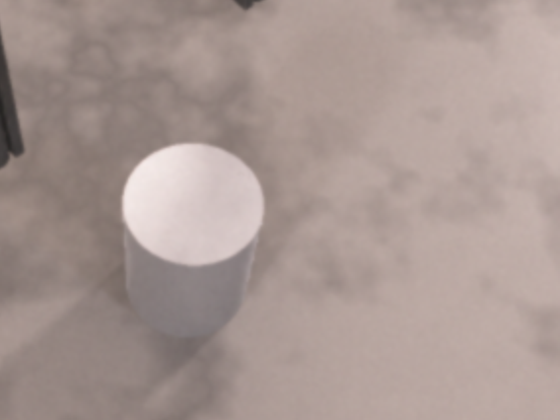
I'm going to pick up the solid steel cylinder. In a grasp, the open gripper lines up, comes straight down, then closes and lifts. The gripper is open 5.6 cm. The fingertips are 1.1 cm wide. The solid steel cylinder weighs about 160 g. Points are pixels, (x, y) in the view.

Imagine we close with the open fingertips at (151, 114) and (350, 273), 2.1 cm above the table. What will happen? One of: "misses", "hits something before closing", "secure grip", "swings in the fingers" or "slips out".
slips out
